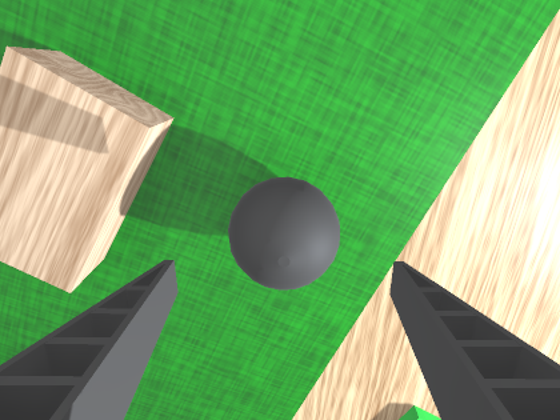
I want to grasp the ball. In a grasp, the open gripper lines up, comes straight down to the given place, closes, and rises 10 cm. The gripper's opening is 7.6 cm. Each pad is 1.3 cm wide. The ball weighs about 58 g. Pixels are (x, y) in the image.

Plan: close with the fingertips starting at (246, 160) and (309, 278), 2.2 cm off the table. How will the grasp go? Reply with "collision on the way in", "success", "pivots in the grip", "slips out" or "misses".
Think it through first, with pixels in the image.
Way in: clear.
The fingers overlap it by 3.5 cm from their tips.
Width at the pads: 5.6 cm
Once gripped, the pads press on it head-on.
Weight: about 58 g
Center of mass: (284, 232), 0.1 cm horizontally from the middle of where it's gripped
The pads can hold that.
Answer: success
